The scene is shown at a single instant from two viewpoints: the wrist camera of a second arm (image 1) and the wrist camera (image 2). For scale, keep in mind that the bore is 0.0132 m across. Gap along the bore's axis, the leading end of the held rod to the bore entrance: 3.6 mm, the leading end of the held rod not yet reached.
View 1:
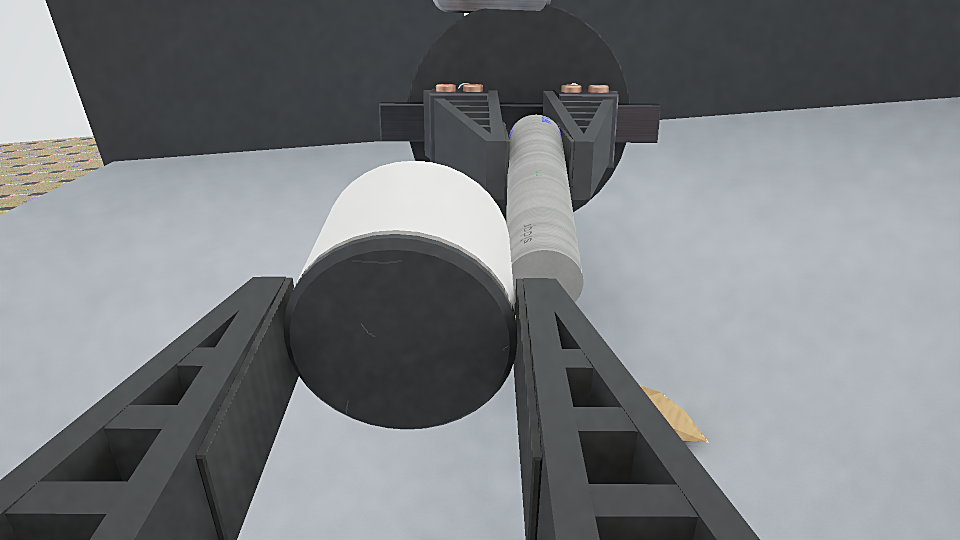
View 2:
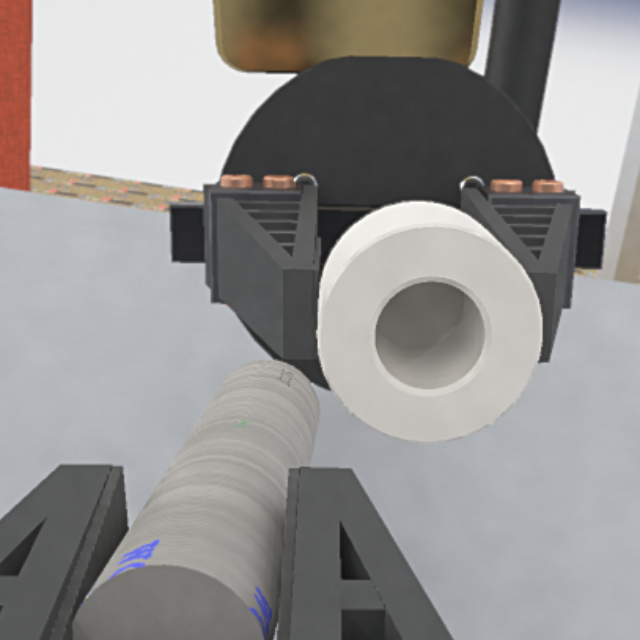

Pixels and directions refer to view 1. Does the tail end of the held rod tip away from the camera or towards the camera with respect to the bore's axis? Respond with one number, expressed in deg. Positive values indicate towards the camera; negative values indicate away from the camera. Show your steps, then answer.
Tip at x=543, y=283
50 mm back along its center line: x=536, y=158
If it were straight, that would be at x=525, y=169
The difference has a component of 11.3 px towards the camera
At about 4.28 px/mm, that's 11.3 / 4.28 = 2.6 mm
Its tail end leans asin(2.6 / 50) = 3° that way, so its tip points away from the camera
So: 3
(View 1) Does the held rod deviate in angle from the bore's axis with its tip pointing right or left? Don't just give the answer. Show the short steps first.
Tip at x=543, y=283
50 mm back along its center line: x=536, y=158
If it were straight, that would be at x=525, y=169
The difference has a component of 10.5 px right
At about 4.51 px/mm, that's 10.5 / 4.51 = 2.3 mm
Its tail end leans asin(2.3 / 50) = 3° that way, so its tip points left
So: left
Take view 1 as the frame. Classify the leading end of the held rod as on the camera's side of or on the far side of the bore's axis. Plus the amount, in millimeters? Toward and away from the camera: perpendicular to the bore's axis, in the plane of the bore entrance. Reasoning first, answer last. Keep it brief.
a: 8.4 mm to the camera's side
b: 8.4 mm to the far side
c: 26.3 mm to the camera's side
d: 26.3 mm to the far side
View 1: tip at x=543, y=283, bore at x=418, y=247
View 2: tip at x=267, y=411, bore at x=430, y=337
Let g be the gap along the axis, d the offset away from view 1's camera, and s the offset to the right in view 1
s ≈ 19.0 mm
In view 1 it looks -2.2 mm out along the axis: 0.47 g - 0.86 d + 0.18 s = -2.2
In view 2 it looks 0.9 mm out along the axis: 0.25 g + 0.88 d - 0.39 s = 0.9
Solving: g = 3.5 mm, d = 8.4 mm
So: b
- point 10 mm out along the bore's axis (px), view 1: x=423, y=218
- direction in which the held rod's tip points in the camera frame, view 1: [-0.05, 0.54, -0.84]
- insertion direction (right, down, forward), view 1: [0.00, 0.49, -0.87]
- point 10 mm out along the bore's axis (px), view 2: x=438, y=359
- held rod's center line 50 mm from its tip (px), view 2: x=196, y=586
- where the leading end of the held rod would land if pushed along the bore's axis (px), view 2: x=269, y=402
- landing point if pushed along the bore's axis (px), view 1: x=545, y=295
